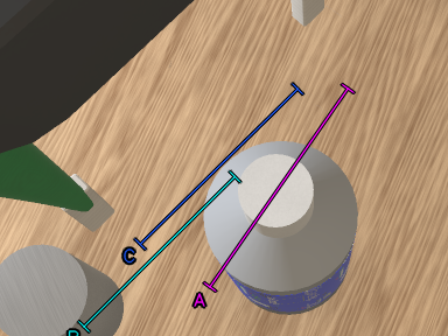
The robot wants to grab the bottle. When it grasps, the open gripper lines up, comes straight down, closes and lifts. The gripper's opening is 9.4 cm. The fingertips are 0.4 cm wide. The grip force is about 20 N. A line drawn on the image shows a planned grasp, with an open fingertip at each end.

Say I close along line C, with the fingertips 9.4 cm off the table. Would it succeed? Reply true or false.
false
